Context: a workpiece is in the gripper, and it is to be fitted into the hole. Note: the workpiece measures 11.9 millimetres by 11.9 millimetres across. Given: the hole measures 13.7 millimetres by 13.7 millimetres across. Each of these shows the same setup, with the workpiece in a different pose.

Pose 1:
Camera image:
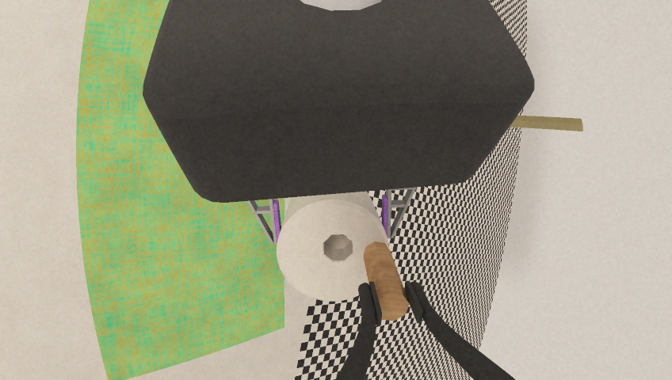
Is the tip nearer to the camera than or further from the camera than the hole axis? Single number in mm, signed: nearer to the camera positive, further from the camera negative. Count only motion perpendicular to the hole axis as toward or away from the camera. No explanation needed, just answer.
-4
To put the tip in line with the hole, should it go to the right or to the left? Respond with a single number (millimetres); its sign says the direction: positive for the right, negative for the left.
-17
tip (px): [376, 253]
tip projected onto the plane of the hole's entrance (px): [374, 247]

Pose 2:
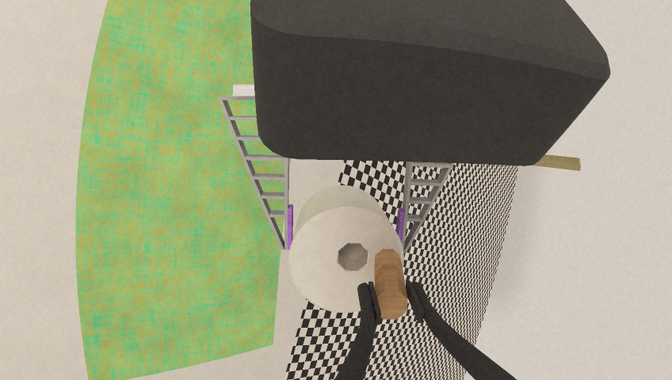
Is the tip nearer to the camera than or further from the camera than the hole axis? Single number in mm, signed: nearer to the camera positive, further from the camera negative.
-6
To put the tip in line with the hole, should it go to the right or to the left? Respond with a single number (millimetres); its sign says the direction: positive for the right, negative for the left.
-15
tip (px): [387, 260]
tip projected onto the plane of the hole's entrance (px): [387, 260]

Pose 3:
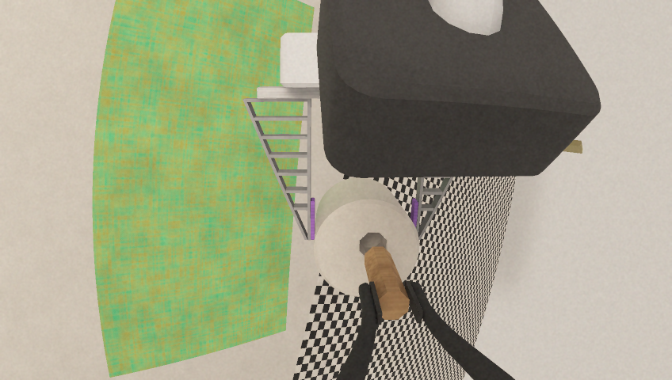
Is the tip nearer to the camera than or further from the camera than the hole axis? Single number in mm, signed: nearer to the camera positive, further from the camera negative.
0
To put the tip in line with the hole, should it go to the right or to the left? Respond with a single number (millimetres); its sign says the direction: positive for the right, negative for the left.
0
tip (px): [377, 258]
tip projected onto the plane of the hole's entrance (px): [373, 245]

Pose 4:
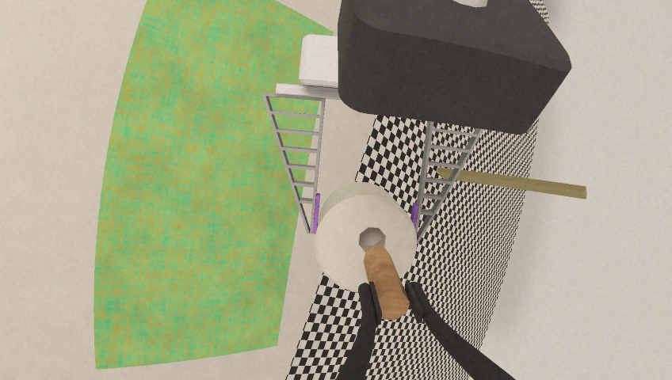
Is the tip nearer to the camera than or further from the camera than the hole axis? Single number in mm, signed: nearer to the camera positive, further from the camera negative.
-2
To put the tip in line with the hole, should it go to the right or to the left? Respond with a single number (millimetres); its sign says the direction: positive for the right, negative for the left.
1
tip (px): [376, 258]
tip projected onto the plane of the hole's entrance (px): [372, 244]

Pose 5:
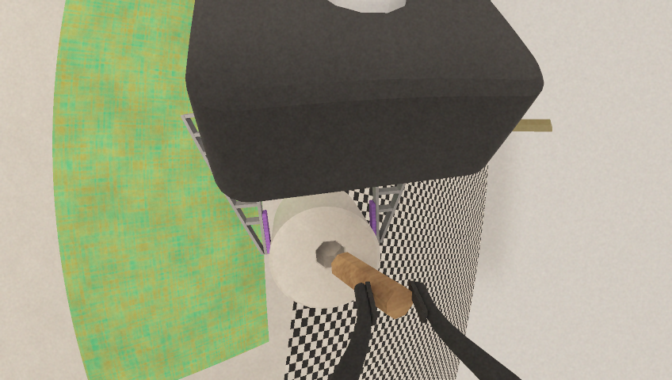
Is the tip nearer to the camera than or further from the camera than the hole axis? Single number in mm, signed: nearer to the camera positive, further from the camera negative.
-2
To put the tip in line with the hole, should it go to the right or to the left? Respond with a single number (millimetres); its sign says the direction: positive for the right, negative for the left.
-4
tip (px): [343, 265]
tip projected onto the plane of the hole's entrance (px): [340, 255]
